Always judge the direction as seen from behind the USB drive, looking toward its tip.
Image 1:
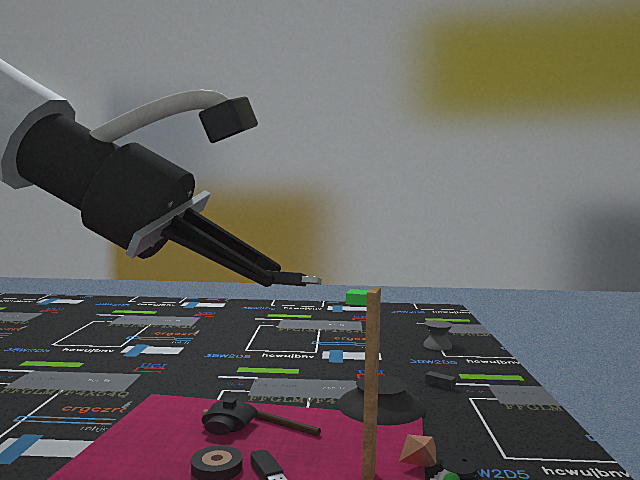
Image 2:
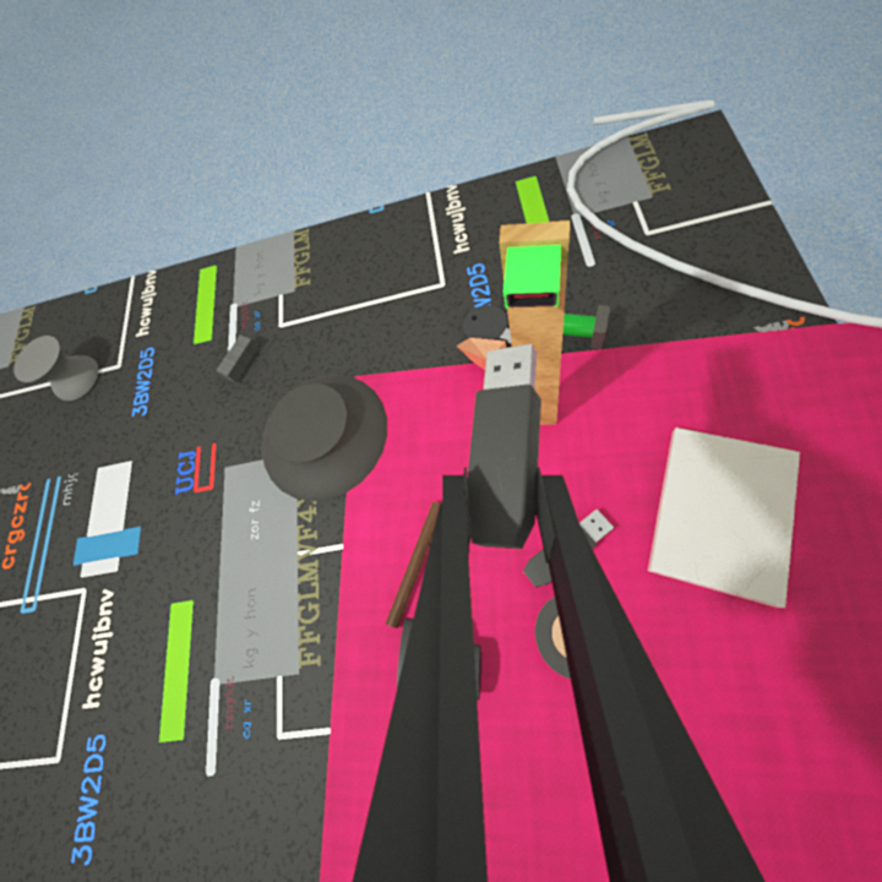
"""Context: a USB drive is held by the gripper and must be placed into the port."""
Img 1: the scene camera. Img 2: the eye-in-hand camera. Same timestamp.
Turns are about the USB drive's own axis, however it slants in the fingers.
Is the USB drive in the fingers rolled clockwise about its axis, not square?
no
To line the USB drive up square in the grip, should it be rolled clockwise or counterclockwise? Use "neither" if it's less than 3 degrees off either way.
clockwise
